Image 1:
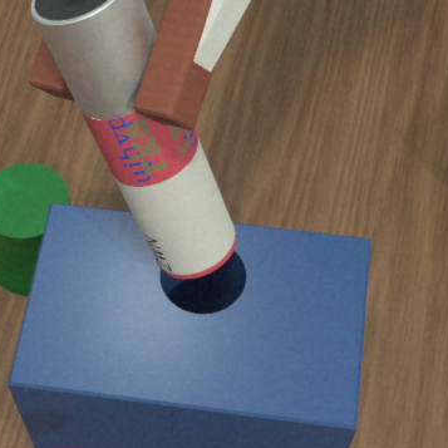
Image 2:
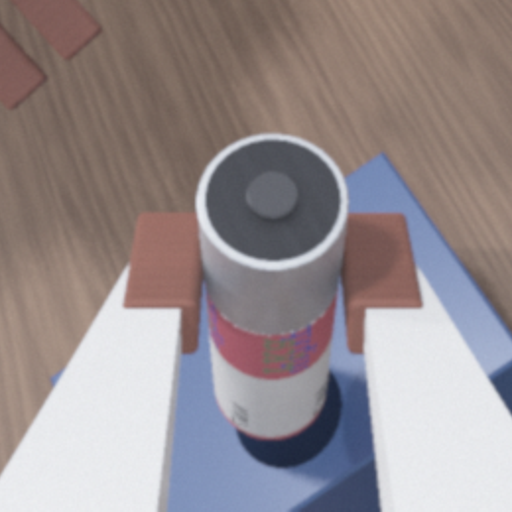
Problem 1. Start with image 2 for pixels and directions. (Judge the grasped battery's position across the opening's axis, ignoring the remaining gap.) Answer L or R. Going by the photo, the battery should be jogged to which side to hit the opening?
L
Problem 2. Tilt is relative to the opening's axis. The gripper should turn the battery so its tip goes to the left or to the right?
So the tip goes to the right.
